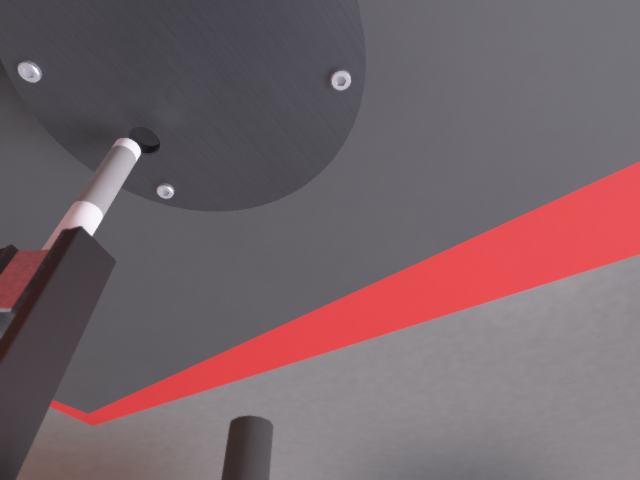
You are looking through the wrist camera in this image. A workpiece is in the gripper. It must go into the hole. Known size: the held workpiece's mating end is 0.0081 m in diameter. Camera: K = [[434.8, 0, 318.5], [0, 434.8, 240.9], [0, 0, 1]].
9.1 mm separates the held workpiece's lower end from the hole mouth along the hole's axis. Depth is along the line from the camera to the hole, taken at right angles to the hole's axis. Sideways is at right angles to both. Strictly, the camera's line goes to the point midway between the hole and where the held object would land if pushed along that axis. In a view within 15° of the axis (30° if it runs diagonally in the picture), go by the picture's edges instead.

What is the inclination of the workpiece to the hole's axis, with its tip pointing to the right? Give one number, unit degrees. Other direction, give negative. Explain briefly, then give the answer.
Tip at [127, 148]
30 mm back along its center line: [89, 208]
If it were straight, that would be at [93, 207]
The difference has a component of 2.8 px to the left
At about 4.04 px/mm, that's 2.8 / 4.04 = 0.7 mm
Its rear end leans asin(0.7 / 30) = 1° that way, so its tip points to the right
Answer: +1
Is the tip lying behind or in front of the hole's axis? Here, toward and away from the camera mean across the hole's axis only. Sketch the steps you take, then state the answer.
Tip at [127, 148], hole at [143, 141]
Gap along the axis ≈ 9.1 mm
Pushed straight in, it lands at [136, 134]
Its miss has a component of 2.9 px toward the viewer
Scale that way ≈ 2.32 px/mm
Offset = 2.9 / 2.32 = 1.2 mm
Answer: In front
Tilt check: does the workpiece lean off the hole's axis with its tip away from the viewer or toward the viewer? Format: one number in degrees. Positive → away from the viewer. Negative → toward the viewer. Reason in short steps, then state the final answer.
Tip at [127, 148]
30 mm back along its center line: [89, 208]
If it were straight, that would be at [93, 207]
The difference has a component of 2.3 px away from the viewer
At about 2.5 px/mm, that's 2.3 / 2.5 = 0.9 mm
Its rear end leans asin(0.9 / 30) = 2° that way, so its tip points toward the viewer
Answer: -2
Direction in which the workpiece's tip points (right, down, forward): [0.04, -0.70, 0.71]
